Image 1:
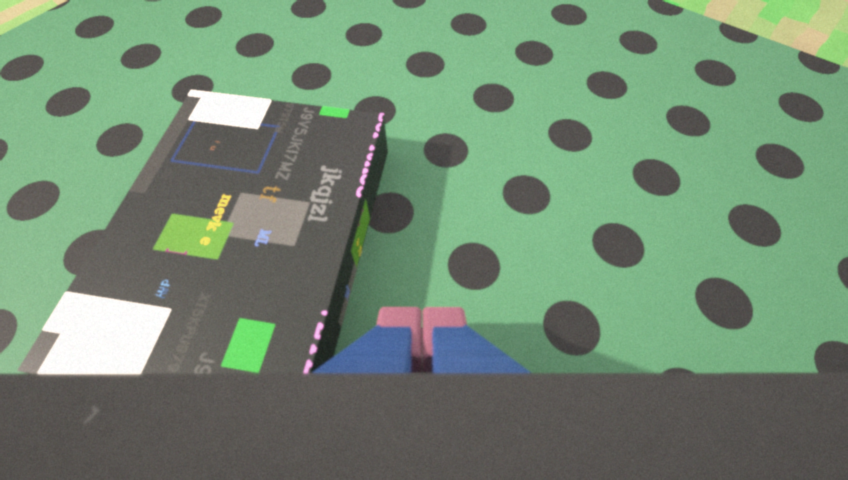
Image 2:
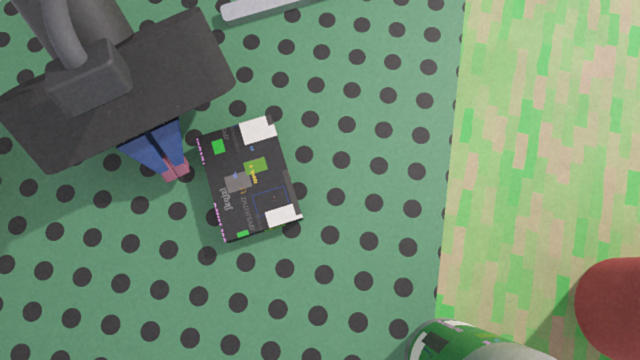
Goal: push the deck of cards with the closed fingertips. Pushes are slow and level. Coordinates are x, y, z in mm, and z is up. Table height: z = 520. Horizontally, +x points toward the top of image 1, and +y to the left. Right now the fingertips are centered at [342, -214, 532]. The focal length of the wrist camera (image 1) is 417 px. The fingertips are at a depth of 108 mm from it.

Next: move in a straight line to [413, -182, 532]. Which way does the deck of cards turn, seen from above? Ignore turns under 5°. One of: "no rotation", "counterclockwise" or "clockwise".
counterclockwise

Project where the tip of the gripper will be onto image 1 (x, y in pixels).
[327, 135]

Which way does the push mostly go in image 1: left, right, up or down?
up

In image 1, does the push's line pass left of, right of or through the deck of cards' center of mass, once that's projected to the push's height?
Right of it

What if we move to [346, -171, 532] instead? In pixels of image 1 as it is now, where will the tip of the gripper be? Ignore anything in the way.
[256, 326]

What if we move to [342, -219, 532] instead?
[440, 341]

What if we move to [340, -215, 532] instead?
[425, 348]
